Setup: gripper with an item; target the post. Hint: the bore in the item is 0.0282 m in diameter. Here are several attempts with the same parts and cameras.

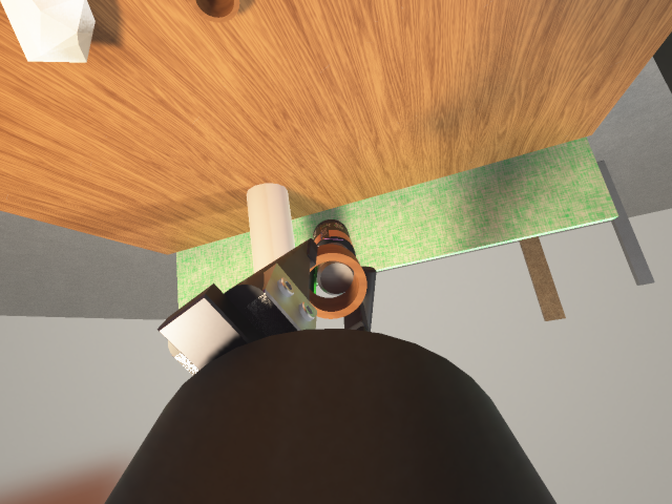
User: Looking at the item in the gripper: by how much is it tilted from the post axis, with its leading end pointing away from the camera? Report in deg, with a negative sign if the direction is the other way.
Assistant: +1.3
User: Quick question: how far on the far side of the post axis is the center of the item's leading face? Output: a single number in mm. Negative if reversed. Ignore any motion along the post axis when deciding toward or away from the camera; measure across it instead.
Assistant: -3.3
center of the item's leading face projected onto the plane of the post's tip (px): (329, 274)
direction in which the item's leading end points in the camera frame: [-0.08, -0.27, 0.96]

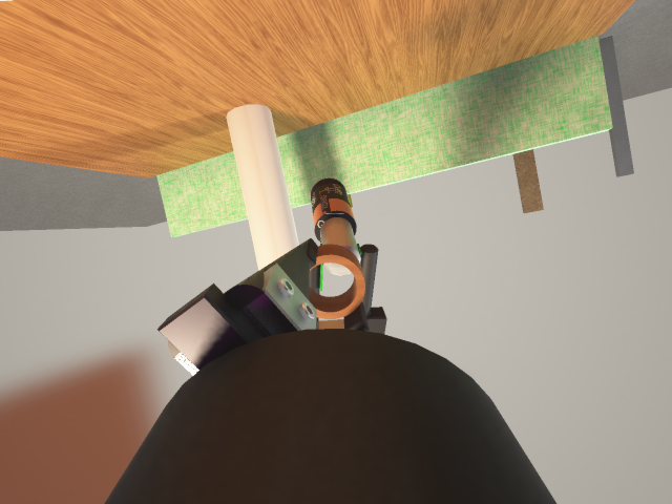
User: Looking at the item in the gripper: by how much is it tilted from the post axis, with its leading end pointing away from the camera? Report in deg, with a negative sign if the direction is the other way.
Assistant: +17.0
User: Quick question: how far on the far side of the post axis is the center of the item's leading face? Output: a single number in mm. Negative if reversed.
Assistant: -5.6
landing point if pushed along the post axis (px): (327, 258)
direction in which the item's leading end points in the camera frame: [0.00, -0.32, 0.95]

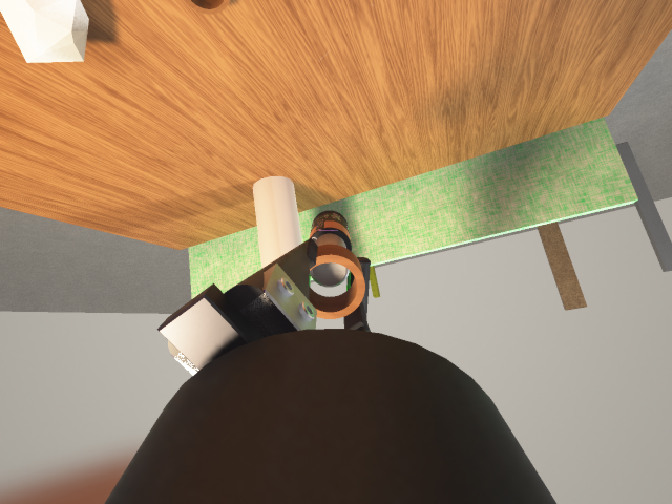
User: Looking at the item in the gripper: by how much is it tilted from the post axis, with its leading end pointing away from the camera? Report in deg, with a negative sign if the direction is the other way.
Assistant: 0.0
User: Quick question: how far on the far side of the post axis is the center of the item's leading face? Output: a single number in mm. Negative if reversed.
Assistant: +2.3
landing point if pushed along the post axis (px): (330, 274)
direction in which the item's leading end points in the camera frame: [0.00, -0.32, 0.95]

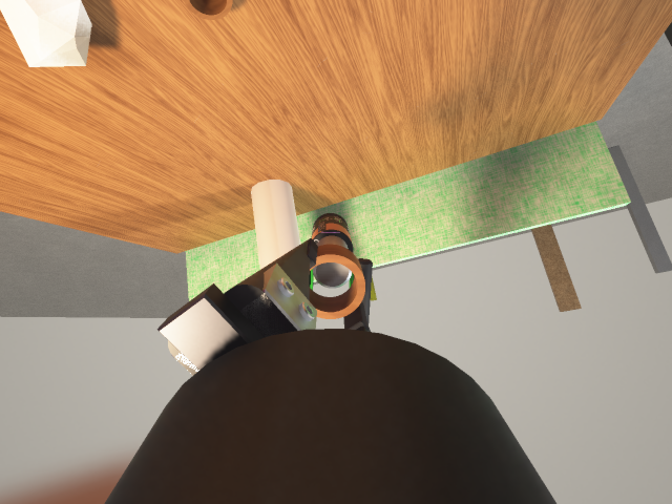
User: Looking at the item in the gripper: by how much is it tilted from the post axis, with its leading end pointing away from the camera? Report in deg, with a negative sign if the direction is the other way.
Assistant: 0.0
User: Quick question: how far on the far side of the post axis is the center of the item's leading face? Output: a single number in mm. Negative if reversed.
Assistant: +0.6
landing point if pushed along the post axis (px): (329, 272)
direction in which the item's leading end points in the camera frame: [-0.01, -0.31, 0.95]

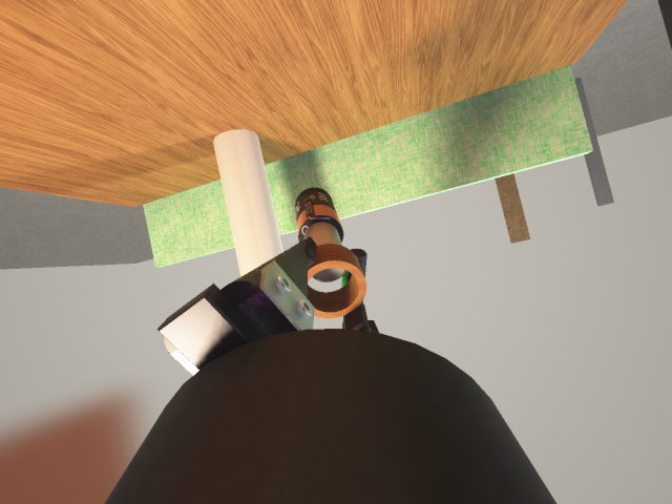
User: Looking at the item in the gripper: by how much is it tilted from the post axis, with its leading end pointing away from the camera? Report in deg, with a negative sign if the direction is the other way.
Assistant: 0.0
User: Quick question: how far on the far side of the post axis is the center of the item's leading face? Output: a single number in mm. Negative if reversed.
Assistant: +2.9
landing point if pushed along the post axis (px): (328, 271)
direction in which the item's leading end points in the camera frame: [-0.12, -0.48, 0.87]

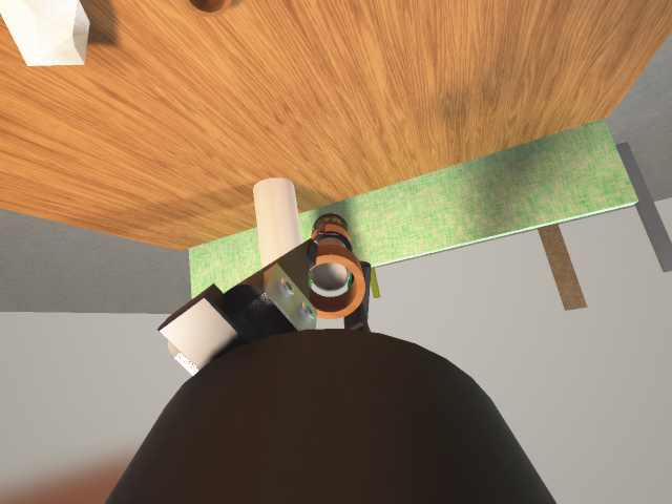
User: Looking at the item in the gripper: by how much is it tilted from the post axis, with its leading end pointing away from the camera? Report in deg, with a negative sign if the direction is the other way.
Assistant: 0.0
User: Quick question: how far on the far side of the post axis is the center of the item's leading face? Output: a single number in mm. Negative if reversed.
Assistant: 0.0
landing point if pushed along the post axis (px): (330, 274)
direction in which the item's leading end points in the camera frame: [0.00, -0.32, 0.95]

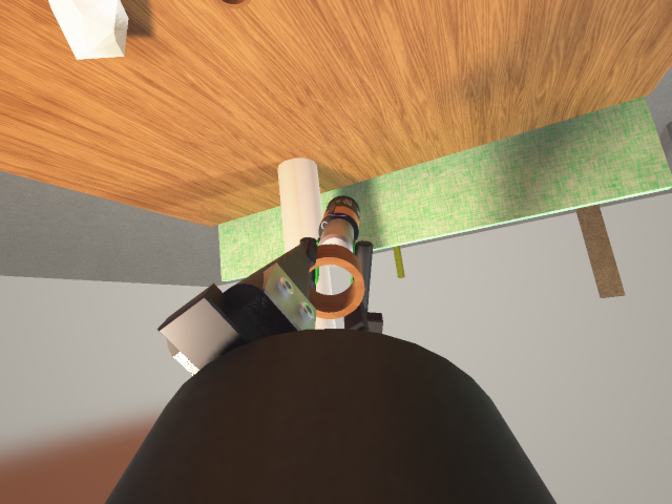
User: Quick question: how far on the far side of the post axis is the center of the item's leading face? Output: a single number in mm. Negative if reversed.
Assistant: +2.5
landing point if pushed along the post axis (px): (333, 255)
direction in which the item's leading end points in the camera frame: [0.01, -0.39, 0.92]

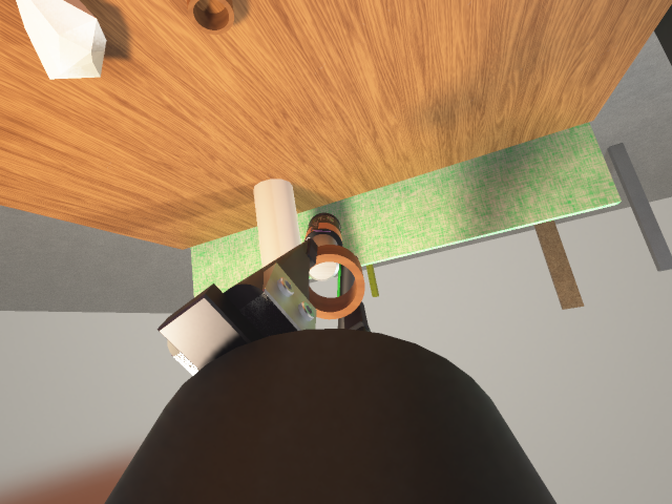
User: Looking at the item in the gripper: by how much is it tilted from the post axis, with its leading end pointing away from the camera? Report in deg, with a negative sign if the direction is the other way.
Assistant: +1.9
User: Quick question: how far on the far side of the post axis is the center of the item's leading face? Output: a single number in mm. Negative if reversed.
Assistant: -4.7
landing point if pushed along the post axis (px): (330, 259)
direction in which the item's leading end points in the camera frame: [0.02, -0.29, 0.96]
